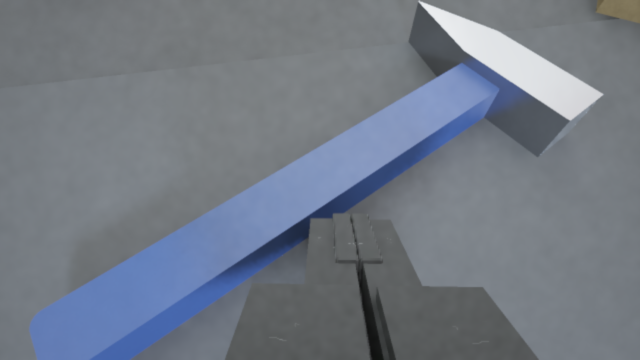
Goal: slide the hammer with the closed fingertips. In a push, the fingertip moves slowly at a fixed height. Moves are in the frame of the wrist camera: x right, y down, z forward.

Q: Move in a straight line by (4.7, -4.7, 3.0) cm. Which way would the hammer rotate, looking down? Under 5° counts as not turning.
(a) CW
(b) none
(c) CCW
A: a
